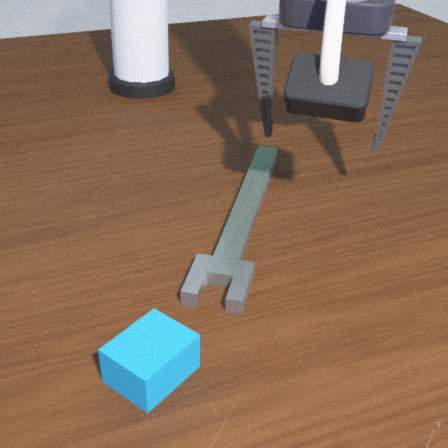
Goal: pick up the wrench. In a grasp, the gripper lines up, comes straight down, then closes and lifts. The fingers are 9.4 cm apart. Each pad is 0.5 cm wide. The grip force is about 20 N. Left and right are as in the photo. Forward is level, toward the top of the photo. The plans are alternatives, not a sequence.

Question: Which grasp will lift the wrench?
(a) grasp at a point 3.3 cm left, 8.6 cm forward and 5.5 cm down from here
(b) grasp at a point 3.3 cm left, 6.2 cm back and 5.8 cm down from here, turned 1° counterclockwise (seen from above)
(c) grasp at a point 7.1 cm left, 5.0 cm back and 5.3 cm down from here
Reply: (c)
